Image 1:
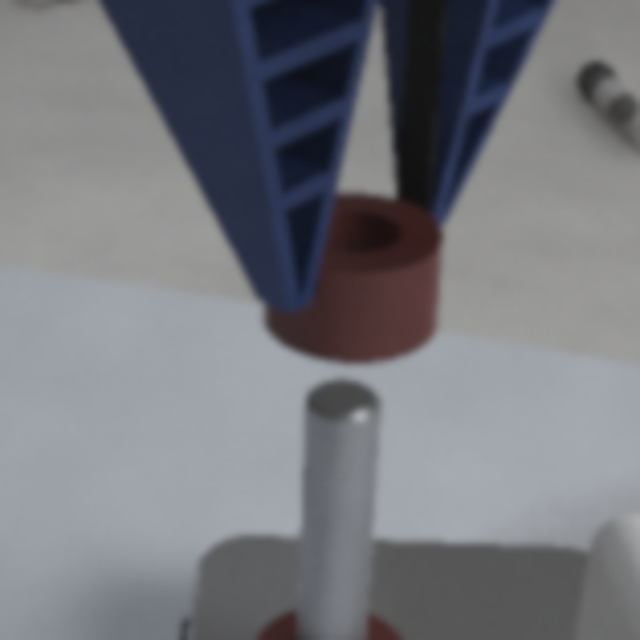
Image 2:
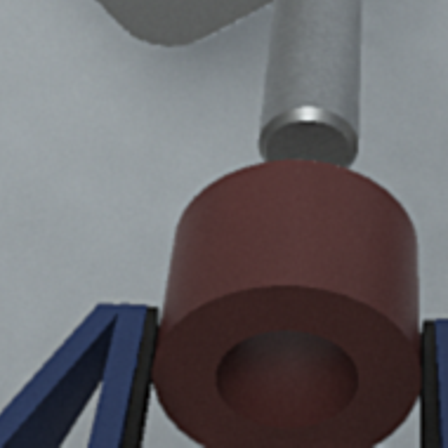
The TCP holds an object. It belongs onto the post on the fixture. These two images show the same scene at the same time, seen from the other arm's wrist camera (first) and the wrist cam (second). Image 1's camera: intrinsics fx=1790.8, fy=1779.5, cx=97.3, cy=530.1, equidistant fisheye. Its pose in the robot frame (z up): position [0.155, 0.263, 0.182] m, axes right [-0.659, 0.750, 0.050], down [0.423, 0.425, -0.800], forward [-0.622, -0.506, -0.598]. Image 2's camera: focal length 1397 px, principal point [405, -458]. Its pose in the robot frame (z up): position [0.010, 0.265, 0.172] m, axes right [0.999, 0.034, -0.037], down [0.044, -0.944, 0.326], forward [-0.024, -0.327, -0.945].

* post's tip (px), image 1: [343, 395]
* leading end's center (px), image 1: [350, 320]
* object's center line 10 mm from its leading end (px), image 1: [353, 243]
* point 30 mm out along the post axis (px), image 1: [352, 162]
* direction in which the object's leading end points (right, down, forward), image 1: [0.04, 0.81, 0.59]
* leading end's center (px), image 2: [296, 247]
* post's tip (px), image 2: [308, 152]
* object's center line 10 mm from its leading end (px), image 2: [288, 361]
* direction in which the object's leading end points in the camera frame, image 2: [-0.01, -0.40, 0.92]
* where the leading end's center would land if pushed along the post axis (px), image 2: [303, 150]
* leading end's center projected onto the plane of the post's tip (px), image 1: [347, 394]
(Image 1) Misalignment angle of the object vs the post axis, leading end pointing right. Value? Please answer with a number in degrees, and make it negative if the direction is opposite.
0
